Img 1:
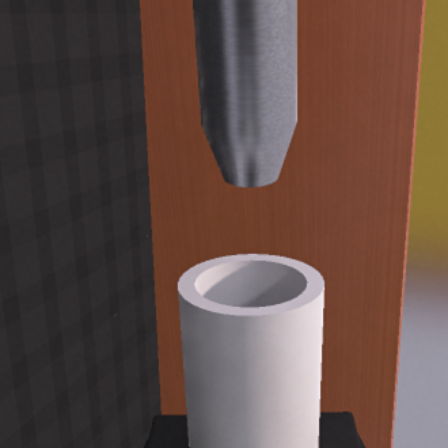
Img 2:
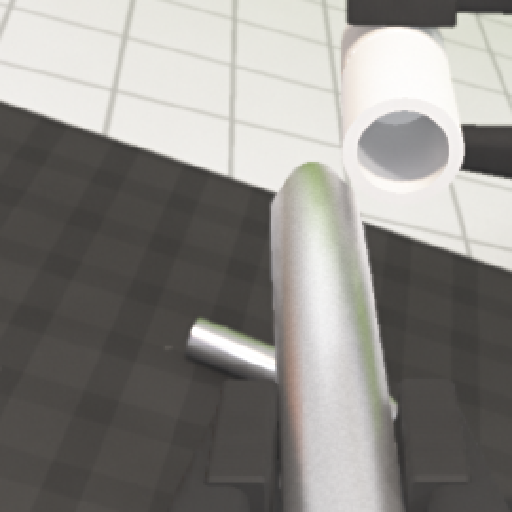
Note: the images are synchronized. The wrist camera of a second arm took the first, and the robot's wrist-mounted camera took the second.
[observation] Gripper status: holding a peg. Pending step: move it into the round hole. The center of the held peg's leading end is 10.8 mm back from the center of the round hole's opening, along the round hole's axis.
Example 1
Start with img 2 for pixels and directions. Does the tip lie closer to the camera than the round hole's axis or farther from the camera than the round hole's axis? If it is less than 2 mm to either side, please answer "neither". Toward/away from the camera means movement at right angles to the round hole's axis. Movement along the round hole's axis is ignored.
neither
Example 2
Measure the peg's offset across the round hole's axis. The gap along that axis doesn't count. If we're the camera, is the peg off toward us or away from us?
toward us
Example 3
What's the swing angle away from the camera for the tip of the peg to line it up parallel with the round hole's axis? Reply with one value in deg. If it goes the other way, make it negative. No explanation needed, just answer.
1
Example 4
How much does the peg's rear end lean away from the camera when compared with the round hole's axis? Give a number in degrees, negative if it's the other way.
1
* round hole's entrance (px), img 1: (251, 282)
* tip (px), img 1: (250, 177)
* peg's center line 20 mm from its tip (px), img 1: (246, 40)
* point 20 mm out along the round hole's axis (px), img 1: (248, 143)
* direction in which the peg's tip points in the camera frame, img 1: [0.02, 0.83, 0.56]
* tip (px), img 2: (312, 183)
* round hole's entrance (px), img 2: (403, 152)
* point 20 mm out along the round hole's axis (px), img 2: (409, 215)
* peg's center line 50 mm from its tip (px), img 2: (331, 391)
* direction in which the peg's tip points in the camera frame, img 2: [-0.09, -0.62, 0.78]
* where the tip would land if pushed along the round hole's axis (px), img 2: (313, 151)
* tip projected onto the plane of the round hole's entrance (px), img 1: (251, 242)
